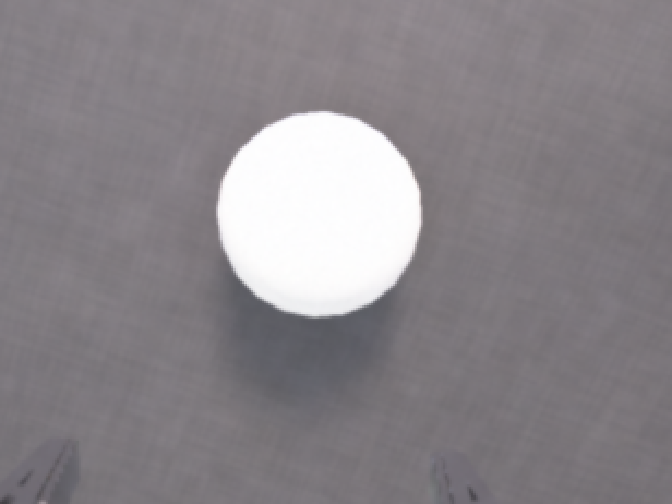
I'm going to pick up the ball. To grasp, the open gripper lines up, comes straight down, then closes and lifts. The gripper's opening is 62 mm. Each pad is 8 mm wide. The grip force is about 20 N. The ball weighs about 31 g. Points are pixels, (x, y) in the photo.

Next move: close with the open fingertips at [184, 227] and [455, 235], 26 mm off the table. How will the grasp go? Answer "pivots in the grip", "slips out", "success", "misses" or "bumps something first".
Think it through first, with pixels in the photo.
Way in: clear.
The fingers overlap it by 20 mm from their tips.
Width at the pads: 44 mm
Once gripped, the pads press on it about 10° from head-on.
Weight: about 31 g
Center of mass: [319, 215], 3 mm horizontally from the middle of where it's gripped
The pads can hold that.
Answer: success
